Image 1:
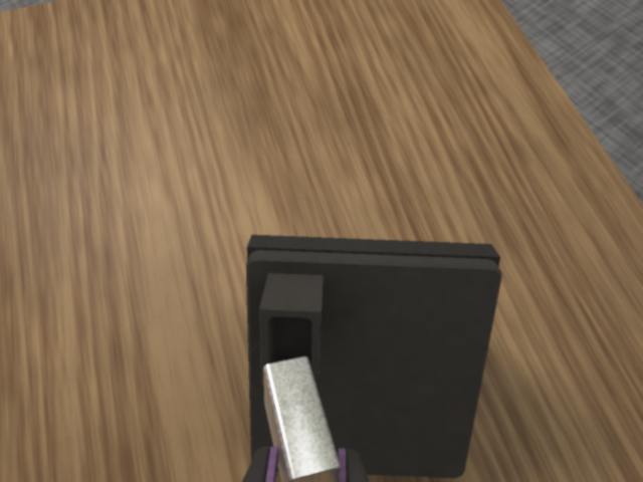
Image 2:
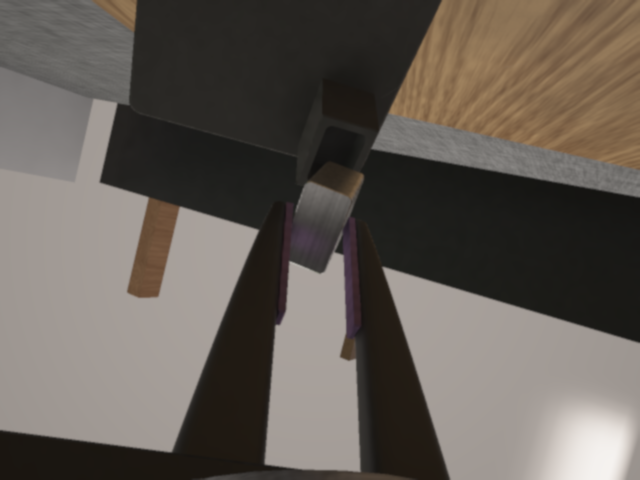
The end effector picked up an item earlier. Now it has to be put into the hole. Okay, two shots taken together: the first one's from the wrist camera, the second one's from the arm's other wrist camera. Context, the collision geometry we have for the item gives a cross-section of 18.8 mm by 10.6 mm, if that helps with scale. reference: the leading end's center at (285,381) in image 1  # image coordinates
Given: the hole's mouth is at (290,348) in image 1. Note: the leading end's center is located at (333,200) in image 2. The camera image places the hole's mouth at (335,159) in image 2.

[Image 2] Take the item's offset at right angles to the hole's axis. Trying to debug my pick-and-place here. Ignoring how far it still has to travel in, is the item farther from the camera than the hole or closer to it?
Farther
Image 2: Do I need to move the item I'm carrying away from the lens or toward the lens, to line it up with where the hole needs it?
I need to move it toward the lens.
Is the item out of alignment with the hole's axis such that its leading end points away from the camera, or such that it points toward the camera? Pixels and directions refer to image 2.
away
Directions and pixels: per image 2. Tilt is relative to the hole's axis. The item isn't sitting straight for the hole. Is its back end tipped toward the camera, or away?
Toward
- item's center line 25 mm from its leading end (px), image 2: (316,227)
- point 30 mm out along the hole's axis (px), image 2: (337,233)
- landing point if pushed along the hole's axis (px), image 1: (290,343)
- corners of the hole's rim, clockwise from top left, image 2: (327,124), (368,136), (343,190), (305,180)
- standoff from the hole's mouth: 16 mm
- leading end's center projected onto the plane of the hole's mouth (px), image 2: (333,164)
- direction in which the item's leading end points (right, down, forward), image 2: [0.18, -0.30, 0.94]
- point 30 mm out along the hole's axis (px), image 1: (279,429)
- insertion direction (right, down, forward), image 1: [0.02, -0.39, 0.92]
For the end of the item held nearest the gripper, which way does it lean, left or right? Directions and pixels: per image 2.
left
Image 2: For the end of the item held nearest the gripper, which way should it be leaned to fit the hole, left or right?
right
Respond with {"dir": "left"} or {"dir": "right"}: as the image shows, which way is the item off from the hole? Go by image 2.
{"dir": "left"}
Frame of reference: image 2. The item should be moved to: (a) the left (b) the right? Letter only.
b
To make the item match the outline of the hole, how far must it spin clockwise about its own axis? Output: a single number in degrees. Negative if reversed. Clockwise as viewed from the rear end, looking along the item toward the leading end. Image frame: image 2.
1
